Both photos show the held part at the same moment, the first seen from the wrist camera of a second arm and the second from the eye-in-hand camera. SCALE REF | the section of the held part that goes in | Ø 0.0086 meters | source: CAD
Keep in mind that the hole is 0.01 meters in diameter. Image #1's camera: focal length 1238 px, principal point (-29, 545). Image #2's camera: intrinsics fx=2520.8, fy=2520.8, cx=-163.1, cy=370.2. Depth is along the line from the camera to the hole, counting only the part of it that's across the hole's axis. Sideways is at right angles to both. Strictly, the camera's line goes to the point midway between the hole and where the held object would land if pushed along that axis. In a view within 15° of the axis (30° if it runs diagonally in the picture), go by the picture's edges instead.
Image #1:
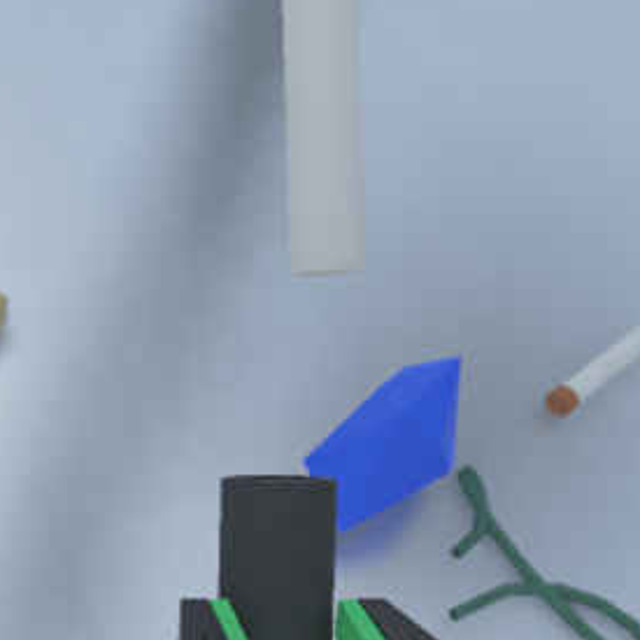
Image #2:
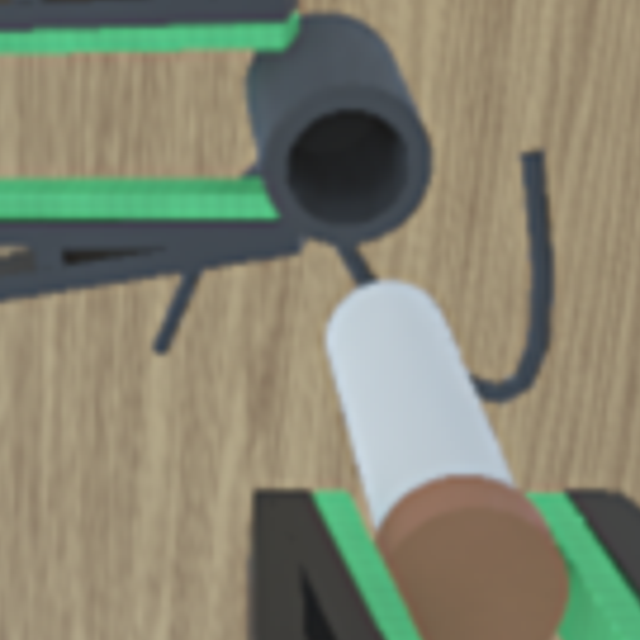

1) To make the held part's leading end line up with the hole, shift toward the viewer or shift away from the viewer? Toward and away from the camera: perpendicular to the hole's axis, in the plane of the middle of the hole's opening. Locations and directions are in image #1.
toward

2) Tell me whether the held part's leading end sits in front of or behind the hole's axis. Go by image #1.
behind

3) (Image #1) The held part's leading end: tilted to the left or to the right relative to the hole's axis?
right

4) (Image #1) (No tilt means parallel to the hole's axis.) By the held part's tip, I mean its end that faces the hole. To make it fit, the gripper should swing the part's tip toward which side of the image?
Left

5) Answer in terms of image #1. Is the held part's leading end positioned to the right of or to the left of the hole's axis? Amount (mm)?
5.0 mm right

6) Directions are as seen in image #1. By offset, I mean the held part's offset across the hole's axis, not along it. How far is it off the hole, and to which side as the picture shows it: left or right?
5.0 mm to the right

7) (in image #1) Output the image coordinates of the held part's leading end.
(327, 272)

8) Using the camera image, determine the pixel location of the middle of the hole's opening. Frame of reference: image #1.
(278, 477)

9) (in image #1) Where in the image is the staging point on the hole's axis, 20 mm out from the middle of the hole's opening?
(283, 311)

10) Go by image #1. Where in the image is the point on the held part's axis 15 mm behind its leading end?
(324, 144)

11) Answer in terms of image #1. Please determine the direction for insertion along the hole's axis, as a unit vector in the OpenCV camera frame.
[0.00, 0.99, 0.11]

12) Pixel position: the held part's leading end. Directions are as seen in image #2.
(385, 334)

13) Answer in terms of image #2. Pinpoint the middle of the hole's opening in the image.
(347, 167)

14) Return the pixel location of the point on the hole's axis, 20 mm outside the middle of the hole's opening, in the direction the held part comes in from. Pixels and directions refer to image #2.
(373, 246)

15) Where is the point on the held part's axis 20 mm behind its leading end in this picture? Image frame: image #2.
(416, 425)

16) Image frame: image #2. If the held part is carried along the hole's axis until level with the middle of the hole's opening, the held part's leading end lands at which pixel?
(353, 228)

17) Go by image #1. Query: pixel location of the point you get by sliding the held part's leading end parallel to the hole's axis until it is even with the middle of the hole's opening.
(321, 477)
